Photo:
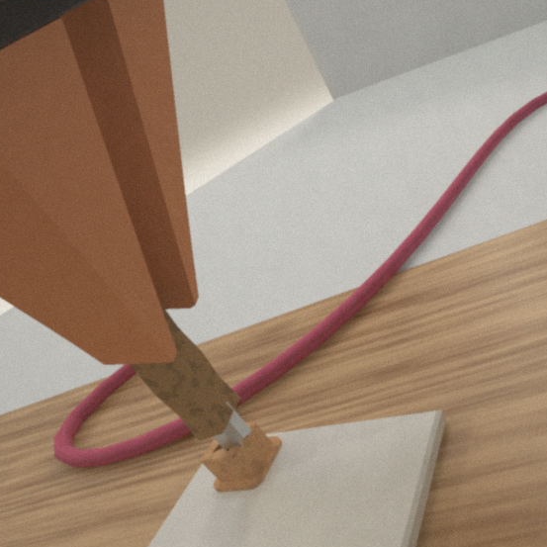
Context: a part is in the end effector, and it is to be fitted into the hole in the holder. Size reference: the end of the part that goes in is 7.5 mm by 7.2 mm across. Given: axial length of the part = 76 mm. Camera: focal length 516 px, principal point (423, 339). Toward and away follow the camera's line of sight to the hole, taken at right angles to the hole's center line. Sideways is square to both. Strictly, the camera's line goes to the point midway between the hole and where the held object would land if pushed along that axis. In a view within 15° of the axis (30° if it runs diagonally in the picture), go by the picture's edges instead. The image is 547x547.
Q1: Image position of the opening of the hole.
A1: (227, 440)

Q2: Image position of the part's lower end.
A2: (237, 438)

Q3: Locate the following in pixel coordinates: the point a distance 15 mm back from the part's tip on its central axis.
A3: (199, 395)

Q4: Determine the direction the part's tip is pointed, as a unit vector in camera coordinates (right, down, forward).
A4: [0.39, 0.75, 0.53]

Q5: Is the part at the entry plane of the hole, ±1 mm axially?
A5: Yes

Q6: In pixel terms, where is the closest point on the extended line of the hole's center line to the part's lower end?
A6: (227, 440)

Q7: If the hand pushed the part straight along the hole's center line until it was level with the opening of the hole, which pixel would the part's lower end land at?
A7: (238, 438)

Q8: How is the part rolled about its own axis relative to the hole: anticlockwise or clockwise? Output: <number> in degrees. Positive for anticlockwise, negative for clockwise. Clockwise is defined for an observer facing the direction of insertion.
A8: 11.1

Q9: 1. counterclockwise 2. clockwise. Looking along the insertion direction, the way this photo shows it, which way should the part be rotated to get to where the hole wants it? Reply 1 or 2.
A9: 2

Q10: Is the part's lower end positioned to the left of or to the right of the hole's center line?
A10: Right

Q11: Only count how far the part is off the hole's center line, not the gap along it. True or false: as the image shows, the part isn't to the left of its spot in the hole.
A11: True

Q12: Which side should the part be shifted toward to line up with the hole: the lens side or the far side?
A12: the far side

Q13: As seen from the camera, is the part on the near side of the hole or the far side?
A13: near

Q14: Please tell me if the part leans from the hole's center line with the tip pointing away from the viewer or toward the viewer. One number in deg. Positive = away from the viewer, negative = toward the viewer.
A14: 0.0
